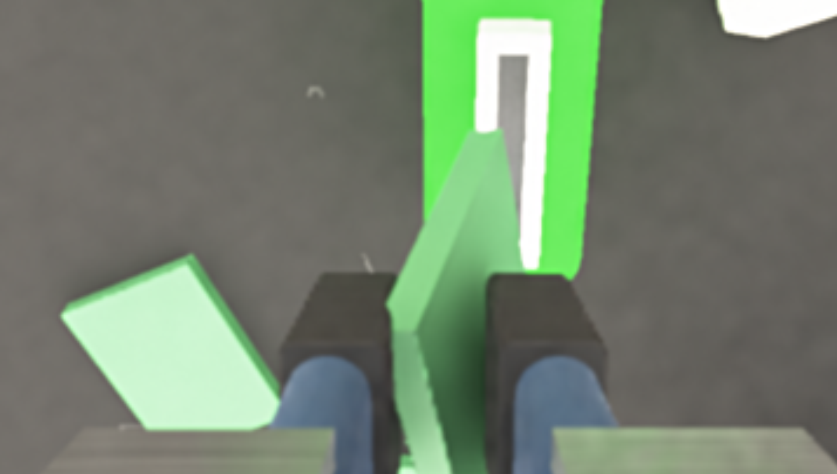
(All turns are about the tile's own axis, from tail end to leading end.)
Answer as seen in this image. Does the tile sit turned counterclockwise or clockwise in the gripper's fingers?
Counterclockwise
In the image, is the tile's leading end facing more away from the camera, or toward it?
Away
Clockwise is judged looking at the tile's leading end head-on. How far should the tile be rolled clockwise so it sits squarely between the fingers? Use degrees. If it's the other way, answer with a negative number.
-11.2
